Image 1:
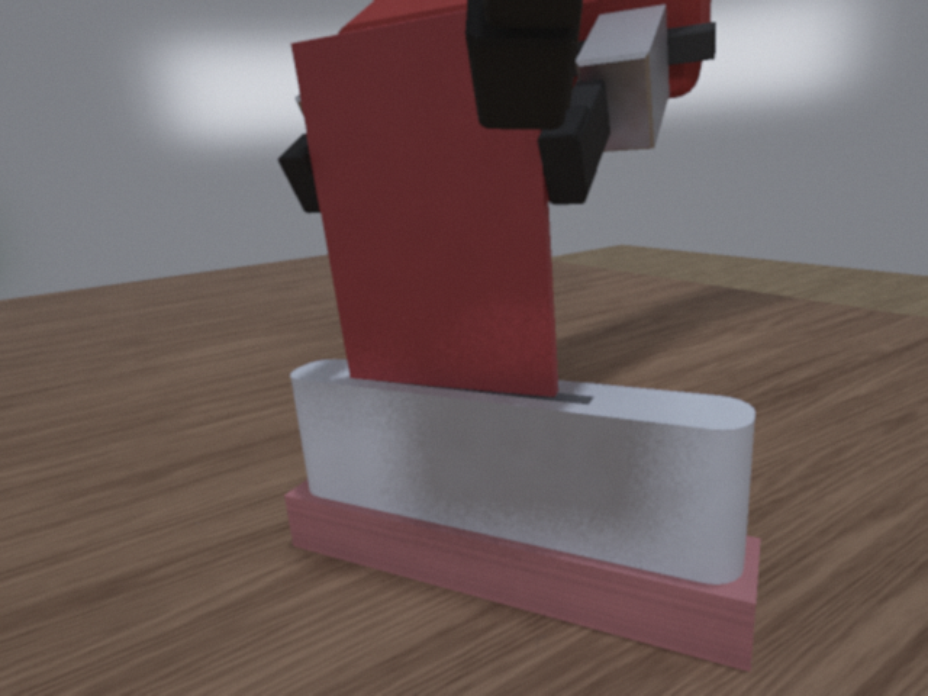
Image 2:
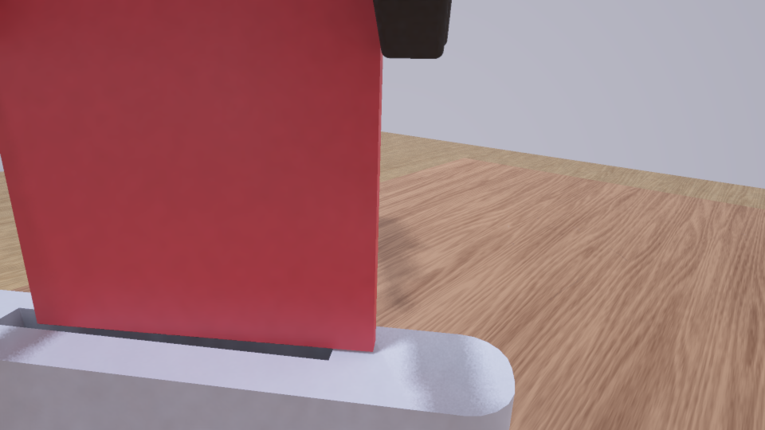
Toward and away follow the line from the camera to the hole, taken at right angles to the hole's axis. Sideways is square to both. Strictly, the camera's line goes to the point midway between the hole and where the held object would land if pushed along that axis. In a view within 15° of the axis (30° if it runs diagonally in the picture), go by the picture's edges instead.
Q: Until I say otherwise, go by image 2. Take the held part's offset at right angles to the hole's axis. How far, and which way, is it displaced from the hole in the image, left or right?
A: 7.5 mm right
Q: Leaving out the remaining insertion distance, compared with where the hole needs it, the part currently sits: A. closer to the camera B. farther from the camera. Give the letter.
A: A
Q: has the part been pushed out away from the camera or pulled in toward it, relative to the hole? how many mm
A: pulled in toward the camera, 4.5 mm
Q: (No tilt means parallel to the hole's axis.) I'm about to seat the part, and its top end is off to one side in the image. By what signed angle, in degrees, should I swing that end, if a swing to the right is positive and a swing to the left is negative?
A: -2.0°
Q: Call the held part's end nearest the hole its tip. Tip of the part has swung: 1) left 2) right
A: 1
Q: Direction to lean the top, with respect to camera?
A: Toward the camera.
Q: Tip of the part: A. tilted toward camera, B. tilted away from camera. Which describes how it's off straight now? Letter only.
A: A
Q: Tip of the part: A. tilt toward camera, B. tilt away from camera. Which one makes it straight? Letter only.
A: B
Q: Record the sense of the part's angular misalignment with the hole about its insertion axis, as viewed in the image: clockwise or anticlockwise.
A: anticlockwise
